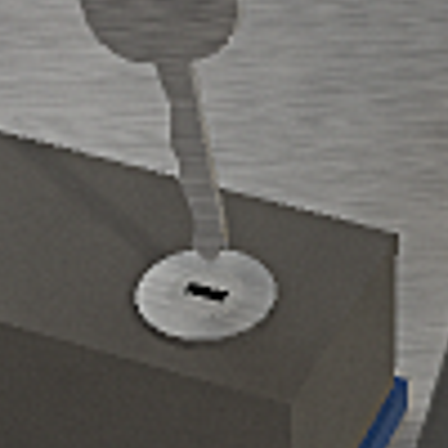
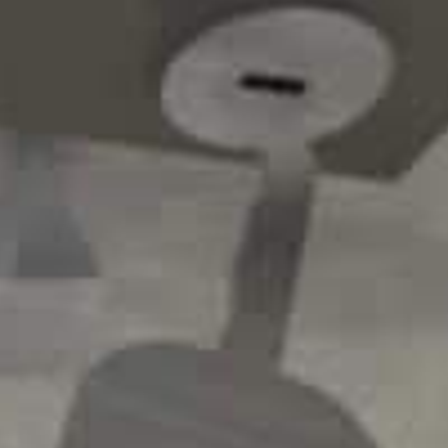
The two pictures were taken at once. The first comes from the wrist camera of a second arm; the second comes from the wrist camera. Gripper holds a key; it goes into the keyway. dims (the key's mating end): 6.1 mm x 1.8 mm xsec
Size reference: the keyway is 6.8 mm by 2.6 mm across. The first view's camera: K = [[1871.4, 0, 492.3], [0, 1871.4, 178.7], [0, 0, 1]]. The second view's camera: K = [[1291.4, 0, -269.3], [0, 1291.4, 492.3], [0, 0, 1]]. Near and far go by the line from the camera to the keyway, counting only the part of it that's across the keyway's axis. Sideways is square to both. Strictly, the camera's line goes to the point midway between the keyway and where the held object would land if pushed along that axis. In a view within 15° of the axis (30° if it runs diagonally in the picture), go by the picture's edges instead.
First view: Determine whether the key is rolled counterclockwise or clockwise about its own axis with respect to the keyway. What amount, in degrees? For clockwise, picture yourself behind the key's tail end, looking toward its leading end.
Hard to tell from this view: probably between 4° clockwise and 25° counterclockwise. I'd look again from closer, or from another side.
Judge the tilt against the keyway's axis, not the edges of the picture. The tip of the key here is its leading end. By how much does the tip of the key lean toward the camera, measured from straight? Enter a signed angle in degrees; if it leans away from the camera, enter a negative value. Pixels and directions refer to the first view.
19°
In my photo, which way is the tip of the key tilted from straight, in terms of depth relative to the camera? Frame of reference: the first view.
Toward the camera
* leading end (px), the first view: (212, 258)
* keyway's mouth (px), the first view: (206, 292)
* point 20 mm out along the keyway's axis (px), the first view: (200, 194)
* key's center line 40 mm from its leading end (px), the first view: (164, 14)
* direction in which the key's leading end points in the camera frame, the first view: [0.13, 0.93, 0.34]
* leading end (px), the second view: (288, 142)
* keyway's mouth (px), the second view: (273, 83)
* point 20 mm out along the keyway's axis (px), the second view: (277, 250)
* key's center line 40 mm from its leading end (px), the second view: (228, 431)
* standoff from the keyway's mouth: 7.3 mm
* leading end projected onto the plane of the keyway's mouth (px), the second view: (287, 83)
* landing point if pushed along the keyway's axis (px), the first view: (214, 293)
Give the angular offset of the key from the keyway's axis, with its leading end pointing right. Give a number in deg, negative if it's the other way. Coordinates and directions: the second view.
8
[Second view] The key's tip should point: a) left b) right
a
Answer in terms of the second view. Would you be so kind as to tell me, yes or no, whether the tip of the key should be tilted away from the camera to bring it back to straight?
No
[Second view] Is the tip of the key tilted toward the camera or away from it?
away
